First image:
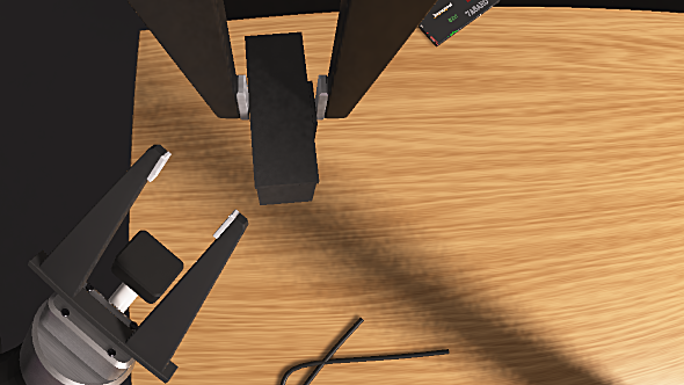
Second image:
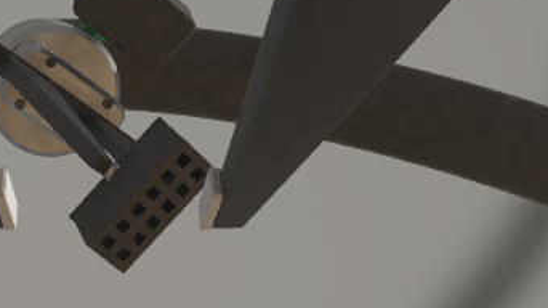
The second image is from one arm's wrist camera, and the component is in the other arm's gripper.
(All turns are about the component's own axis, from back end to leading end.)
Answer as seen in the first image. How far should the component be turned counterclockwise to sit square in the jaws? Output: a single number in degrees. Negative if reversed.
-5
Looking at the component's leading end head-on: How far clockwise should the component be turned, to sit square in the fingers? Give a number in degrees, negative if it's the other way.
-5
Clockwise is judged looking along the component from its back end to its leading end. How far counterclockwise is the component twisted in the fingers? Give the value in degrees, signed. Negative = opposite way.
5
